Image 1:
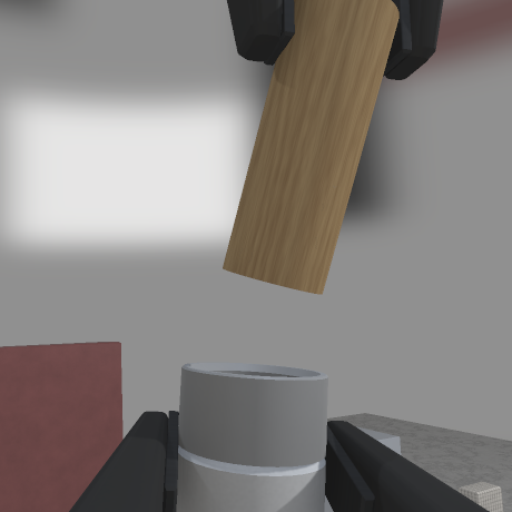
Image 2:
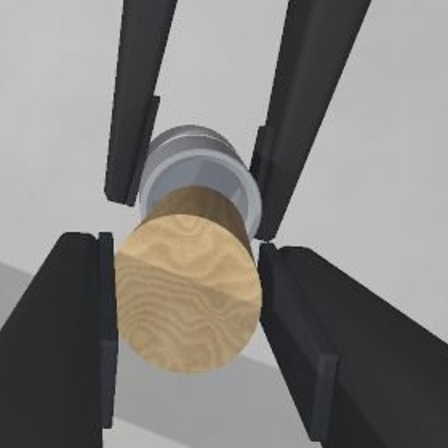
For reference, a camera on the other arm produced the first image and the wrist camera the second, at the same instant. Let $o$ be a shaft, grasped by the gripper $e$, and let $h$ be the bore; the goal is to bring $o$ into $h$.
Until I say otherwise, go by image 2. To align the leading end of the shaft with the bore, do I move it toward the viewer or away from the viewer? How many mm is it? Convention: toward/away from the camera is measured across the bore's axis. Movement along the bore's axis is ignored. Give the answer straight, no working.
1.2 mm away

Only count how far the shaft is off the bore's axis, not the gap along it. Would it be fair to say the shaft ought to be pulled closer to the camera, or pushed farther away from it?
pushed

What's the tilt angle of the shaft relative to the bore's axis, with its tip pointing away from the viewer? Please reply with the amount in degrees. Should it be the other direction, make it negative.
+14
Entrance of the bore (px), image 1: (253, 369)
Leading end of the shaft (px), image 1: (271, 280)
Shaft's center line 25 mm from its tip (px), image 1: (302, 164)
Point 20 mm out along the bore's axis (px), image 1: (257, 273)
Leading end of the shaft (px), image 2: (196, 235)
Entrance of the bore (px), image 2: (201, 208)
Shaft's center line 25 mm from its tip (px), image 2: (191, 255)
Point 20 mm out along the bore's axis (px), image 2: (211, 239)
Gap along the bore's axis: 18.6 mm
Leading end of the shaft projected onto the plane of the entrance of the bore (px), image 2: (188, 207)
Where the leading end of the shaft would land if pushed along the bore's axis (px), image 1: (268, 369)
